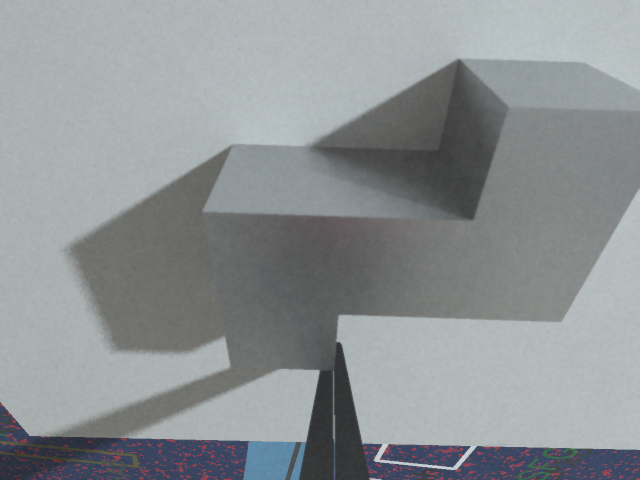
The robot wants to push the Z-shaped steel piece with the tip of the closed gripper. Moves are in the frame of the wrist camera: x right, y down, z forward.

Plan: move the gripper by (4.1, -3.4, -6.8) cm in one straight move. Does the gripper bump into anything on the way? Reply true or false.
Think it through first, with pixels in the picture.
Path of the gripper's tip: (333, 346) to (578, 255)
Height above the table: 0.4 cm to 3.7 cm
After 5.2 cm, a finger hits the Z-shaped steel piece at (465, 318).
Answer: true

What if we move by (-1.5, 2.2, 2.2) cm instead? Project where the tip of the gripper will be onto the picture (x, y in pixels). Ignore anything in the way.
(293, 387)

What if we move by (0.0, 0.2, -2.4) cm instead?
(336, 375)
